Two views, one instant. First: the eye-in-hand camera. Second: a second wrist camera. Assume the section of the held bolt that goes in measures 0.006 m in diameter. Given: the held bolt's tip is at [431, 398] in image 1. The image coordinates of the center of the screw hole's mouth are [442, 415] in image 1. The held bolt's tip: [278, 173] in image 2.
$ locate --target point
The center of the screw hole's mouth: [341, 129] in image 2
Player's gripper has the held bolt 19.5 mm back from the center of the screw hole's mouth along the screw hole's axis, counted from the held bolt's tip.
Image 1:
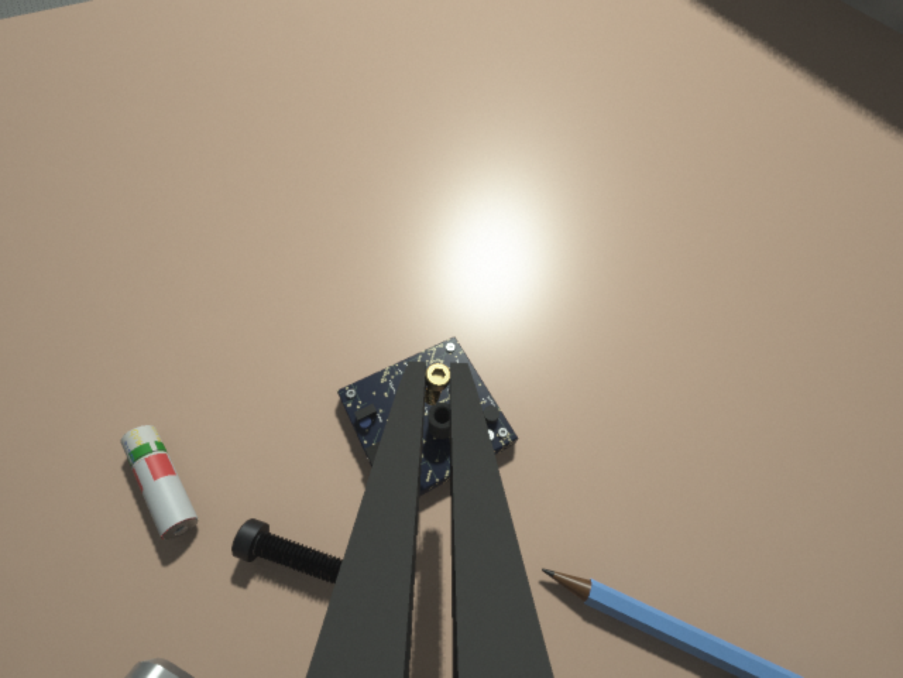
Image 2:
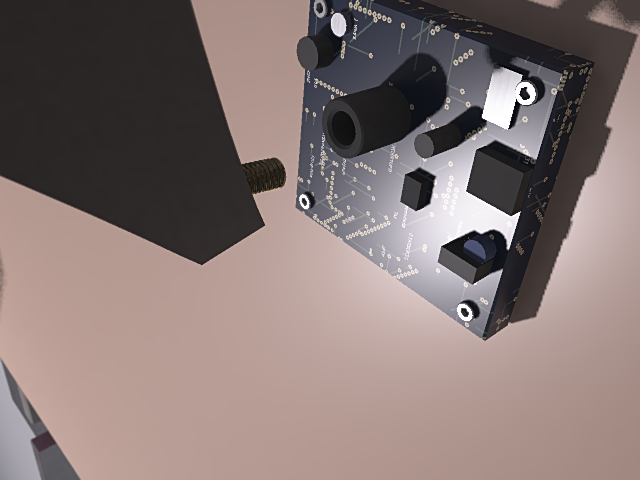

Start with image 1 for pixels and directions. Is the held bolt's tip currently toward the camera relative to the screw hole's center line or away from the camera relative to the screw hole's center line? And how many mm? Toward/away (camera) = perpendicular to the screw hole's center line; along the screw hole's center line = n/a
toward, 0.1 mm

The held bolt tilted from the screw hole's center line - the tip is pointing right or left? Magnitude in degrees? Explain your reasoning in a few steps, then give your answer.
Tip at [431, 398]
20 mm back along its center line: [437, 378]
If it were straight, that would be at [431, 377]
The difference has a component of 6.2 px right
At about 2.75 px/mm, that's 6.2 / 2.75 = 2.3 mm
Its back end leans asin(2.3 / 20) = 7° that way, so its tip points left
Final answer: left, 7 deg

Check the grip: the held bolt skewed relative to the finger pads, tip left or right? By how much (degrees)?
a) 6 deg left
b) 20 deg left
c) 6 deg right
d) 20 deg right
a

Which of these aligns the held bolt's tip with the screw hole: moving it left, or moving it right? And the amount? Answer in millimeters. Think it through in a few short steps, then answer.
Tip at [431, 398], screw hole at [442, 415]
Gap along the axis ≈ 19.5 mm
Pushed straight in, it lands at [431, 415]
Its miss has a component of 10.7 px left
Scale that way ≈ 2.28 px/mm
Offset = 10.7 / 2.28 = 4.7 mm
Final answer: right, 4.7 mm
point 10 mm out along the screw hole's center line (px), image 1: [442, 407]
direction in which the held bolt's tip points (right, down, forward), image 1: [-0.15, 0.48, 0.86]
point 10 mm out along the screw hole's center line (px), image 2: [303, 141]
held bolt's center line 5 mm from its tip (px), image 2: [254, 177]
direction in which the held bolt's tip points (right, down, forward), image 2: [0.80, -0.23, 0.55]
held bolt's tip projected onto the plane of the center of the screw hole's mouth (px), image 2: [354, 146]

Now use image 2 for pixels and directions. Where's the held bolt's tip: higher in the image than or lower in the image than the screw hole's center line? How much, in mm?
lower, 4.2 mm
